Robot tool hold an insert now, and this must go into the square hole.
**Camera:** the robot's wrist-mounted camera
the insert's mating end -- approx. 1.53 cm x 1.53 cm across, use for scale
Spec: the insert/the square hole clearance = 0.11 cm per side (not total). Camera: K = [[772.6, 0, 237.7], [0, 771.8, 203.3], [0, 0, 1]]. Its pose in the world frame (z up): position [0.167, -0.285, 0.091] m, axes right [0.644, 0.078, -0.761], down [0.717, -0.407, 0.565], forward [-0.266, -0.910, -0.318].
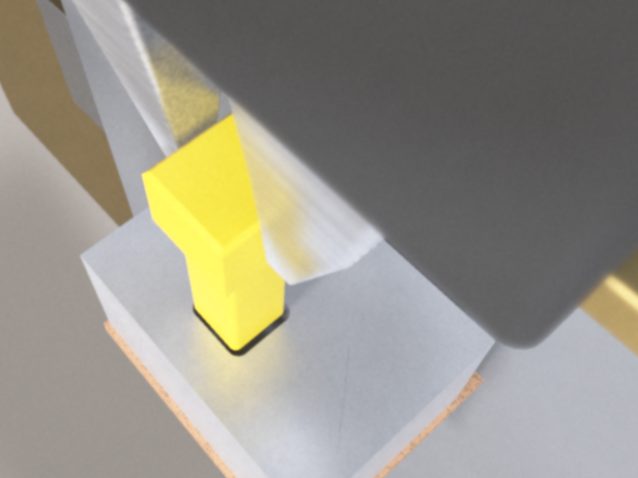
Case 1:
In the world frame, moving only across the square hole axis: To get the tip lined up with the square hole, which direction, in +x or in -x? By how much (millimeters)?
+x, 0.6 mm
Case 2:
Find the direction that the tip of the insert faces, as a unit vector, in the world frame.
[0.16, -0.99, 0.00]
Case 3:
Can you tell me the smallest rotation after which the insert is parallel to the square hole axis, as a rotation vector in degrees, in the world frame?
[0, 0, 0]
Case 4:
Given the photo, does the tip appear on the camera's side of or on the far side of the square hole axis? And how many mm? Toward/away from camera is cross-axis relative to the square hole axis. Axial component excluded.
far side, 0.4 mm
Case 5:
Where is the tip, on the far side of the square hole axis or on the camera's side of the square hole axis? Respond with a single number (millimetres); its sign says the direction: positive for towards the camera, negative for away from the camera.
-0.4
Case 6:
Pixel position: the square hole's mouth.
(241, 310)
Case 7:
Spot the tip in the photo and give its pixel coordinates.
(239, 308)
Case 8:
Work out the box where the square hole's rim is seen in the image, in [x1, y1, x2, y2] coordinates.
[187, 262, 294, 361]
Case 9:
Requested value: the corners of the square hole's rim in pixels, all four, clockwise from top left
(187, 306), (245, 262), (294, 313), (236, 361)
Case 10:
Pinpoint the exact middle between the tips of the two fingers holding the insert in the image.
(238, 216)
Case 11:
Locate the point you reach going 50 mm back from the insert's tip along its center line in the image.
(231, 192)
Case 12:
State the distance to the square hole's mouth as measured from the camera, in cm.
17.9 cm
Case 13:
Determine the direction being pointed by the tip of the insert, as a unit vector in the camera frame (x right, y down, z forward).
[0.03, 0.52, 0.85]
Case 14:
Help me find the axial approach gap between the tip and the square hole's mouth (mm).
0.2 mm
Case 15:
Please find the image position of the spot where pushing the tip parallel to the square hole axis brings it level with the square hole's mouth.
(239, 308)
